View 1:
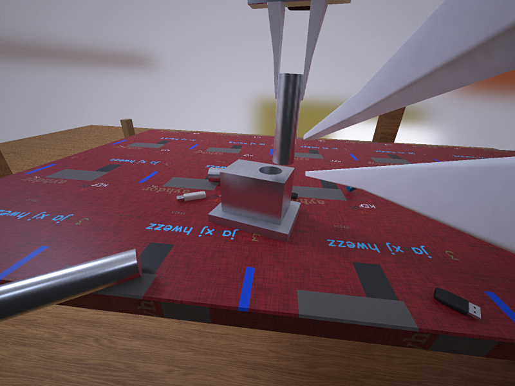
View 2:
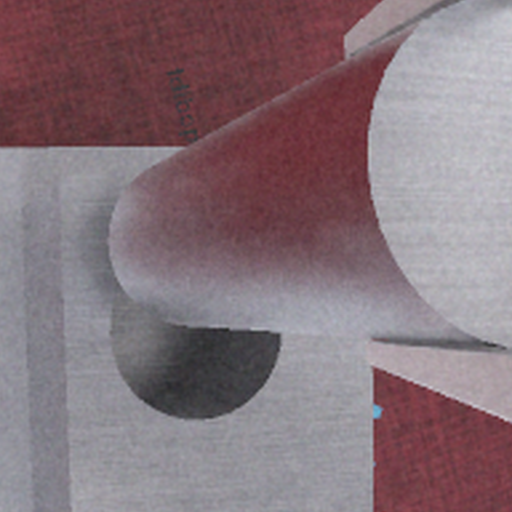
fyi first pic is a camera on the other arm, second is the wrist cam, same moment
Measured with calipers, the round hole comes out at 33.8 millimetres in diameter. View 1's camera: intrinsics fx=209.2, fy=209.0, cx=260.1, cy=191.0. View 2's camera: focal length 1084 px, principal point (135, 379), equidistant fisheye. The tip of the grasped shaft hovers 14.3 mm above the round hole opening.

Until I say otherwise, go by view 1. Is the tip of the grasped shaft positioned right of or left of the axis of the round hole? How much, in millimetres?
Right, 16.8 mm

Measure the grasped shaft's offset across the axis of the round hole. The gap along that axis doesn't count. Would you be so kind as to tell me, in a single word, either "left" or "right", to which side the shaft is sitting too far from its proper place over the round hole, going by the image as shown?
right

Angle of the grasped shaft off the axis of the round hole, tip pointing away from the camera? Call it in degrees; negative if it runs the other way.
0

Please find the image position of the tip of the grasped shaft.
(283, 161)

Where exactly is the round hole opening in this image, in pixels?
(270, 170)

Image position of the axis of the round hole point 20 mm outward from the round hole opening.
(271, 156)

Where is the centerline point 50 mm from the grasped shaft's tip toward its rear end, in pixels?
(286, 124)

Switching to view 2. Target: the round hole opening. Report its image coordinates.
(197, 331)

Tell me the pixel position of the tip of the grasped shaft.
(192, 241)

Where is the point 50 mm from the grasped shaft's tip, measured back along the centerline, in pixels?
(291, 219)

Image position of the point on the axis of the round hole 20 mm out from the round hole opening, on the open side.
(228, 333)

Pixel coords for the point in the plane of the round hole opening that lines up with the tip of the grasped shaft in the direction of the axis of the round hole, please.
(172, 245)

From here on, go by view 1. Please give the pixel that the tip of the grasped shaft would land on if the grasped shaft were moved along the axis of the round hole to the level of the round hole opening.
(282, 171)
